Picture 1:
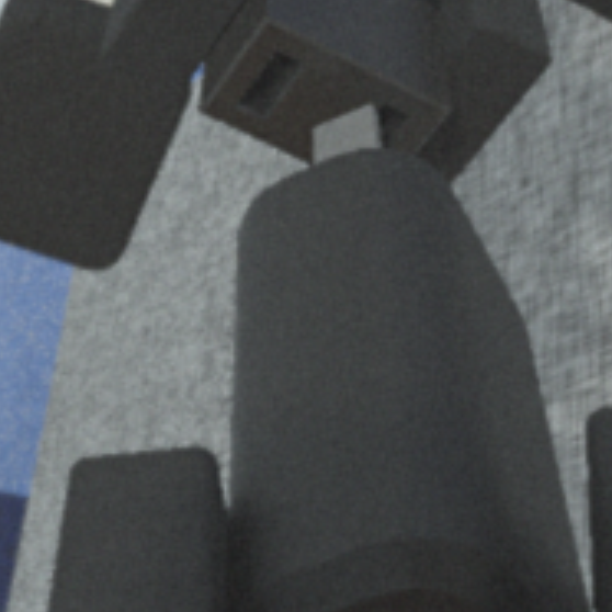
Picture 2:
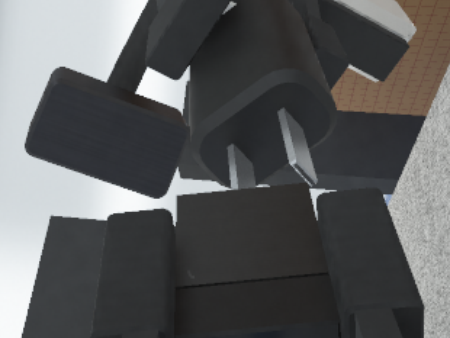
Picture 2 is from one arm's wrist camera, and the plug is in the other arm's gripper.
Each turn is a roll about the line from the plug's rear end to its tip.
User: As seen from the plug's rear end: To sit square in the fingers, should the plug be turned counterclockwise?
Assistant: no

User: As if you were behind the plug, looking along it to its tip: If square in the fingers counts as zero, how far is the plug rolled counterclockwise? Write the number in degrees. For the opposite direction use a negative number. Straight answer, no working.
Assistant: 20
